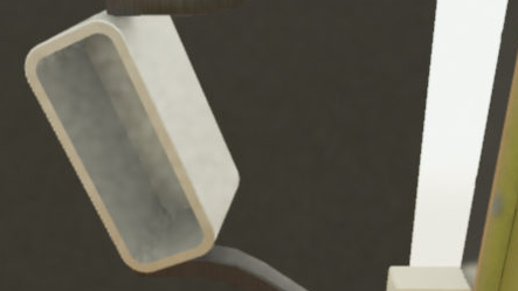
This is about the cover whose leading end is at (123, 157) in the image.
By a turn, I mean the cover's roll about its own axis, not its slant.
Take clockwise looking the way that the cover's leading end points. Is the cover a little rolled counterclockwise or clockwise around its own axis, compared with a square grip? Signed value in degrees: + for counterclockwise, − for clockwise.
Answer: -23.3
